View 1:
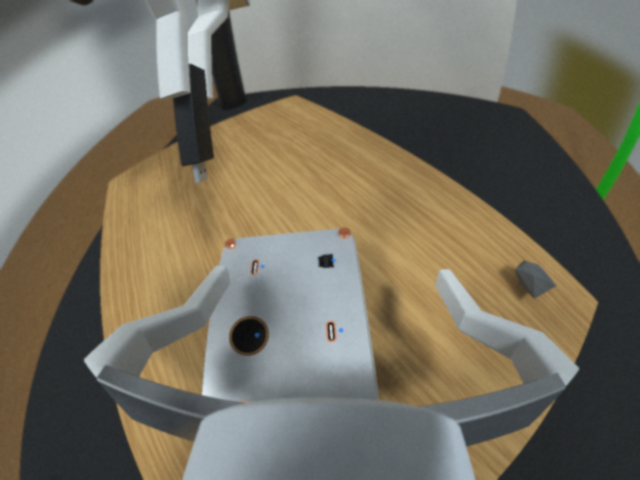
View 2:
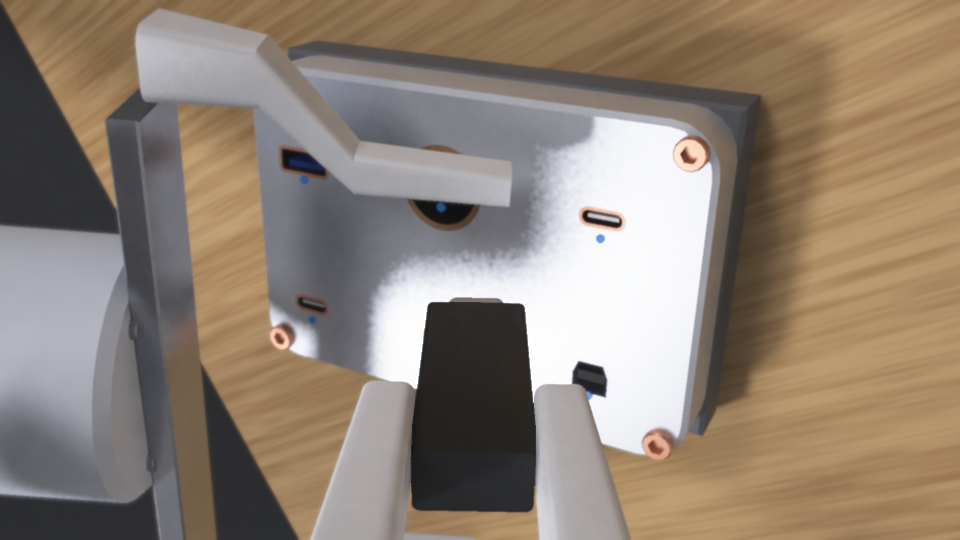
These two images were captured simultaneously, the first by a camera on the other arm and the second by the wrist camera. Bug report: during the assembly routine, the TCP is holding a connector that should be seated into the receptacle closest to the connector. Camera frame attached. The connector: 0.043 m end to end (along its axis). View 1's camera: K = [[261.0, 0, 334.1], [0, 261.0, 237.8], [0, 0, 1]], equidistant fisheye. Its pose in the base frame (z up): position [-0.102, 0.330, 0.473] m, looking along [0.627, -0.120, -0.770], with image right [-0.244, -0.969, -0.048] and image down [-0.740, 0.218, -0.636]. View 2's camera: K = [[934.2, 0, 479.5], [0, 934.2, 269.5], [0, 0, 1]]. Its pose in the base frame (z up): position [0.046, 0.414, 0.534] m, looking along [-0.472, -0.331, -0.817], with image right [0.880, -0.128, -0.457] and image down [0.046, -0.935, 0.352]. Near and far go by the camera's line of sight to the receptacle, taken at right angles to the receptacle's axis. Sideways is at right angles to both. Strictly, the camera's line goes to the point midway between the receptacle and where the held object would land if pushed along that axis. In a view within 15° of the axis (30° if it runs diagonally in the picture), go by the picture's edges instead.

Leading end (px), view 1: (201, 180)
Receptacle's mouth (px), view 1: (254, 267)
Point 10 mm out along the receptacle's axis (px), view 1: (248, 255)
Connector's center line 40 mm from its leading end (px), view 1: (189, 76)
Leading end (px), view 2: (476, 304)
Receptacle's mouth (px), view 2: (602, 218)
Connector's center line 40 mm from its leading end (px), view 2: (473, 465)
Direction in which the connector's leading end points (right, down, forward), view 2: [0.00, -0.41, 0.91]
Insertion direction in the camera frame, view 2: [0.46, -0.35, 0.82]
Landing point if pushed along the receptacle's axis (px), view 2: (607, 194)
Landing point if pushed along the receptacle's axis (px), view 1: (245, 266)

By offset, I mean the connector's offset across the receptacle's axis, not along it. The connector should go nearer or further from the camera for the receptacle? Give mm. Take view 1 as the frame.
Nearer, 3.3 mm.

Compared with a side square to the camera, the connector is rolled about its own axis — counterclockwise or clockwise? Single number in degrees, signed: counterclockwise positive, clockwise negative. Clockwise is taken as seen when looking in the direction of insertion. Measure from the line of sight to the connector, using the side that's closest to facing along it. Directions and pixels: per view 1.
-27

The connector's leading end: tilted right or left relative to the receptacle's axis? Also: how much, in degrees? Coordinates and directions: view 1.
Left, 14 degrees

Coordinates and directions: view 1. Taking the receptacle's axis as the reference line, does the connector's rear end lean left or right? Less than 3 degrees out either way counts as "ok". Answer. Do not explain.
Right

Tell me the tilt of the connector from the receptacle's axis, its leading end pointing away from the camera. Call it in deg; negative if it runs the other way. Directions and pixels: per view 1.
-24

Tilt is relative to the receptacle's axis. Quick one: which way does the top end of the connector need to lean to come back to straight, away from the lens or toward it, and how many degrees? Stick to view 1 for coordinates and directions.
Toward the lens, 24°

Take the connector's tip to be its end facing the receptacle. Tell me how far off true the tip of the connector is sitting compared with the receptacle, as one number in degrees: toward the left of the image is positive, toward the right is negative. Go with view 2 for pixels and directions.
27°
